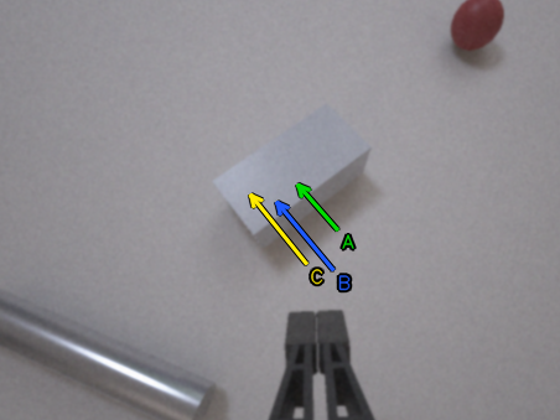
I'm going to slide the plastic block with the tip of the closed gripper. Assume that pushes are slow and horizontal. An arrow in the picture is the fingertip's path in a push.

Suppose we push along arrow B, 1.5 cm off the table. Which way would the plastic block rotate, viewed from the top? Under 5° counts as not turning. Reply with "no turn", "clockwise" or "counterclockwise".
clockwise
